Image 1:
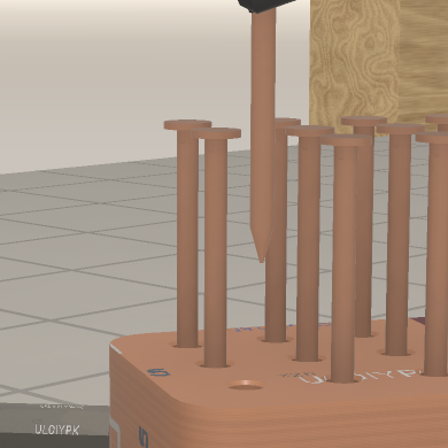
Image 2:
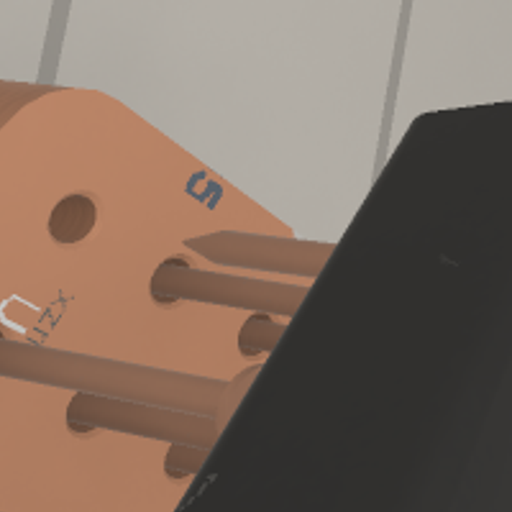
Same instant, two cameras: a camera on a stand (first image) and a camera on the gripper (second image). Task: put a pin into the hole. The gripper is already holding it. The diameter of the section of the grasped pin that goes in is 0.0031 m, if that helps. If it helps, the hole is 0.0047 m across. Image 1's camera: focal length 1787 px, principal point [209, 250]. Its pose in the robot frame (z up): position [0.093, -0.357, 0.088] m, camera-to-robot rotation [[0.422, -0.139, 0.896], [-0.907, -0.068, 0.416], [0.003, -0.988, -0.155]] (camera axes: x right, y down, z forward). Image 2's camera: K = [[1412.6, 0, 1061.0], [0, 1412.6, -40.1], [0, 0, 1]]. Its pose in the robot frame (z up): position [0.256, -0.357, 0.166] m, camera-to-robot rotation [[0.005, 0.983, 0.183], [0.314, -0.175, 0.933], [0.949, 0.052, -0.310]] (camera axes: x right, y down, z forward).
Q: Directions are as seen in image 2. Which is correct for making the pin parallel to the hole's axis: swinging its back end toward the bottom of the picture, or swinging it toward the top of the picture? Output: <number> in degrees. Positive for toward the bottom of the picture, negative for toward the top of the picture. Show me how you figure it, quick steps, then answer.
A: Tip at [184, 242]
10 mm back along its center line: [268, 253]
If it were straight, that would be at [269, 255]
The difference has a component of 1.5 px toward the top of the picture
At about 11.73 px/mm, that's 1.5 / 11.73 = 0.1 mm
Its back end leans asin(0.1 / 10) = 1° that way, so its tip points toward the bottom of the picture
Answer: 1
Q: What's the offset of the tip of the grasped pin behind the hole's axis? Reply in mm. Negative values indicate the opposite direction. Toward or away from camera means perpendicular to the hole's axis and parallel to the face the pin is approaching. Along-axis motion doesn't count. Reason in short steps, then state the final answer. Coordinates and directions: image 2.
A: Image 2: tip at [184, 242], hole at [76, 219]
Image 1: tip at [261, 262], hole at [246, 385]
Let g be the gap along the axis, d the offset away from image 2's camera, and s the offset downward in image 2
s ≈ 0.6 mm
In image 2 it looks 8.6 mm out along the axis: 0.63 g + 0.78 d = 8.6
In image 1 it looks 15.9 mm out along the axis: 0.97 g + 0.18 d + 0.14 s = 15.9
Solving: g = 16.8 mm, d = -2.5 mm
Answer: -2.5
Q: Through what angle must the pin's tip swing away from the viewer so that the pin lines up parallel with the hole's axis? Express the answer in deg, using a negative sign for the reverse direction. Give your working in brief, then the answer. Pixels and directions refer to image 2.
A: Tip at [184, 242]
10 mm back along its center line: [268, 253]
If it were straight, that would be at [269, 255]
The difference has a component of 1.5 px toward the viewer
At about 8.92 px/mm, that's 1.5 / 8.92 = 0.2 mm
Its back end leans asin(0.2 / 10) = 1° that way, so its tip points away from the viewer
Answer: -1
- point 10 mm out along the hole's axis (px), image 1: [246, 311]
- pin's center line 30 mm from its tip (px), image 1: [263, 31]
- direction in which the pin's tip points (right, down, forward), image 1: [0.00, 0.98, 0.18]
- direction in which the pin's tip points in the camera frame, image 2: [-0.95, -0.03, 0.32]
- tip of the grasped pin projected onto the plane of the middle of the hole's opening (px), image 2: [52, 222]
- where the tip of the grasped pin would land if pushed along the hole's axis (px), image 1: [260, 387]
